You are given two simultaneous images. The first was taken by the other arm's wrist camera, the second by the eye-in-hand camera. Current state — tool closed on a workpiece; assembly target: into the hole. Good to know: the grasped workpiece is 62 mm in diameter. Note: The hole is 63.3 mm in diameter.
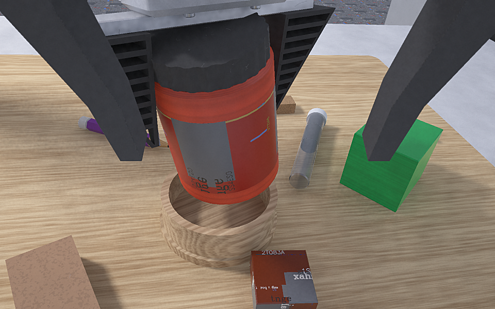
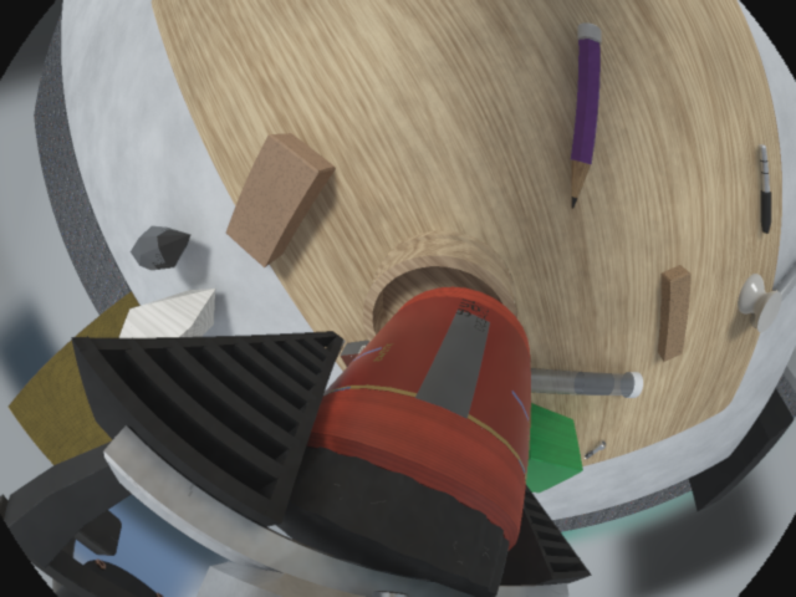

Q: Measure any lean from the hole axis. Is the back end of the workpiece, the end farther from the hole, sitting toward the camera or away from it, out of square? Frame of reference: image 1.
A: Toward the camera

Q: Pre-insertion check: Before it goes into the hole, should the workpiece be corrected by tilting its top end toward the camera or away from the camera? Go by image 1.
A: Its top end should be tilted 7° away from the camera.

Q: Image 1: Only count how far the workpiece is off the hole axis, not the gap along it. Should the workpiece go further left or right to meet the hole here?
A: left

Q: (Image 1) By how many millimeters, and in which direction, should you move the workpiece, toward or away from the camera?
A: 8 mm toward the camera

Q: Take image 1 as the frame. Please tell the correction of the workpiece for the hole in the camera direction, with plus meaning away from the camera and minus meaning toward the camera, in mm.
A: -8 mm

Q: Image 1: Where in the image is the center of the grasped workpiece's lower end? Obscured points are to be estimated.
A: (229, 166)

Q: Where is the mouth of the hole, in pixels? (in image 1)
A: (220, 190)

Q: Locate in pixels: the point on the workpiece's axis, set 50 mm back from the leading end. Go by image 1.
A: (217, 102)

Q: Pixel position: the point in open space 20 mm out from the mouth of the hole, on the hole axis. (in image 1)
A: (221, 165)

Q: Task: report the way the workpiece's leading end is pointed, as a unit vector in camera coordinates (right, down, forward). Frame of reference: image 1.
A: [0.09, 0.70, 0.71]

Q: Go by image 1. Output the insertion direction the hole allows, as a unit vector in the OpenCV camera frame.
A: [-0.08, 0.78, 0.62]

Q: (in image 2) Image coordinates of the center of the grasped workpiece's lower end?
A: (456, 353)

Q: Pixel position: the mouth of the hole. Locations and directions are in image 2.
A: (438, 329)

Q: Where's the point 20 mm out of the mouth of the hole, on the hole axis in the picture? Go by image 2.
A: (433, 359)

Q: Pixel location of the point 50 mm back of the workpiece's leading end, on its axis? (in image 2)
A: (419, 444)

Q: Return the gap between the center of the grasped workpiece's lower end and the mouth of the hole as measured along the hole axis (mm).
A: 12 mm

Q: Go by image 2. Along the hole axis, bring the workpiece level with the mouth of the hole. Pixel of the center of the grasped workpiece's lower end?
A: (458, 335)

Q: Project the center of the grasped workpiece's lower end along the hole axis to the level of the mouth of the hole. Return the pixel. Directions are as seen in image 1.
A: (228, 181)

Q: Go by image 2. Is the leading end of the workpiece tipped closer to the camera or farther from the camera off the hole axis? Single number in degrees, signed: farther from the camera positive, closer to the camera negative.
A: 7

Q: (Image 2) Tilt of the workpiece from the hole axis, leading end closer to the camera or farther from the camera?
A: farther
